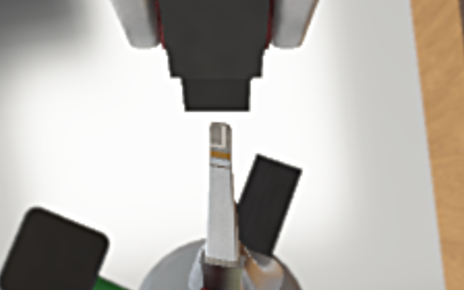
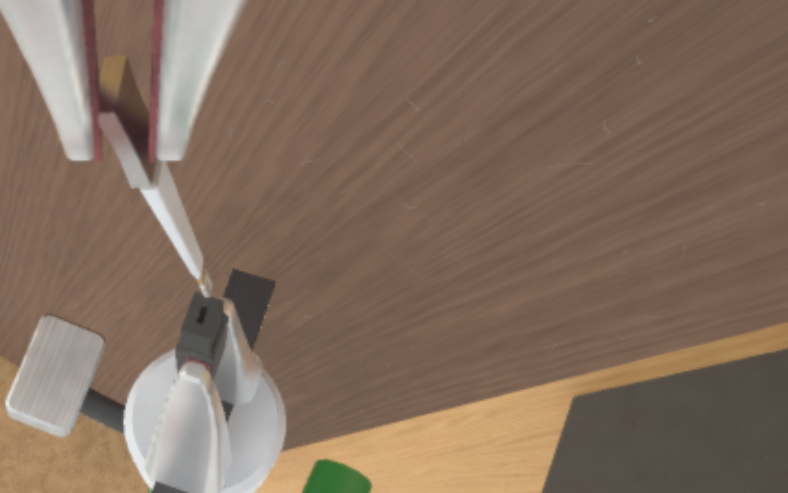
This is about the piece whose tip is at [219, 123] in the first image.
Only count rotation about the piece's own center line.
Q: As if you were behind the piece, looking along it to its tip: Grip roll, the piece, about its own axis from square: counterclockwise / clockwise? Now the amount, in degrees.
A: Clockwise, 10°
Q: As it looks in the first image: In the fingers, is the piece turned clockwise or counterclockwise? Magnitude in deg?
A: Counterclockwise, 10°
